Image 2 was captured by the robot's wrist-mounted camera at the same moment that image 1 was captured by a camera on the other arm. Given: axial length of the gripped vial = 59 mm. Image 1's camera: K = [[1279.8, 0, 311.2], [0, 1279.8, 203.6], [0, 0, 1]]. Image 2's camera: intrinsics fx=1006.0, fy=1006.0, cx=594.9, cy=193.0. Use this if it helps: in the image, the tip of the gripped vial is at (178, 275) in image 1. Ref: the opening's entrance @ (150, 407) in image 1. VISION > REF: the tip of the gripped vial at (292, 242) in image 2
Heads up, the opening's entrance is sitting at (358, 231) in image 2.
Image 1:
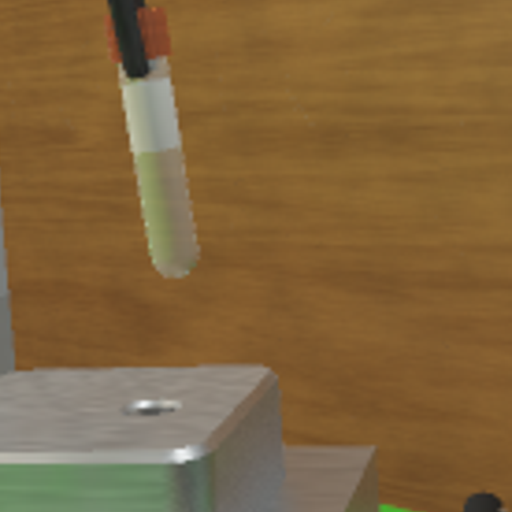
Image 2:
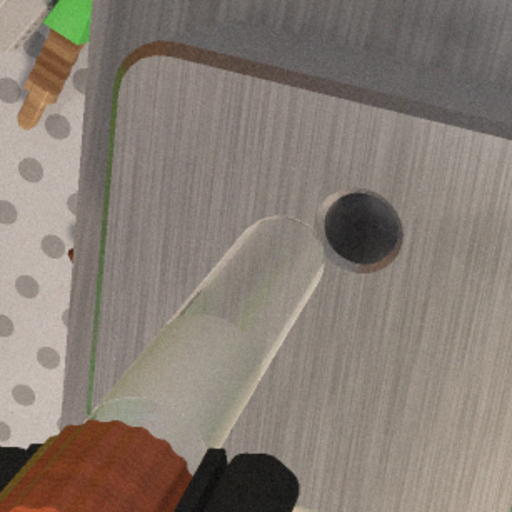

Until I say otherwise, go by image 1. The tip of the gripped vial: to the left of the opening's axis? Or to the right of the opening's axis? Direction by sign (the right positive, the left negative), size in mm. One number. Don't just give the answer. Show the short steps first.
Tip at (178, 275), opening at (150, 407)
Gap along the axis ≈ 30.0 mm
Pushed straight in, it lands at (188, 406)
Its miss has a component of 38.2 px to the right
Scale that way ≈ 4.44 px/mm
Offset = 38.2 / 4.44 = 8.6 mm
Final answer: 8.6
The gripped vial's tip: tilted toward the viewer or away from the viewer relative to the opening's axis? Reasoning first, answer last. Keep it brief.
If it were straight, the gripped vial would be seen about 82° from end-on
It's seen about 78° from end-on
Its tail end leans 82 - 78 = 4° toward the viewer, so its tip points away from the viewer
Final answer: away
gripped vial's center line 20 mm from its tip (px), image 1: (163, 188)
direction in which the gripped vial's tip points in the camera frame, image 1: [0.14, 0.97, 0.18]
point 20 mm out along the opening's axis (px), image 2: (313, 277)
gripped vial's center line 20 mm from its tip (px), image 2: (238, 318)
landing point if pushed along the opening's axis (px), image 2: (364, 177)
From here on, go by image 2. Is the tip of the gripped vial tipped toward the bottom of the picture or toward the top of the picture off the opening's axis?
up
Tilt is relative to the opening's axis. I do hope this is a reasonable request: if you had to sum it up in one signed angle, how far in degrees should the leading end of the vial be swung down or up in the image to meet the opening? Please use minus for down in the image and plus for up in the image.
-5°
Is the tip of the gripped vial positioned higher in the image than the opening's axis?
yes
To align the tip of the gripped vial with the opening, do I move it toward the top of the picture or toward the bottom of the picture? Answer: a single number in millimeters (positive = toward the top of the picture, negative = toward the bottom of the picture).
-8.8
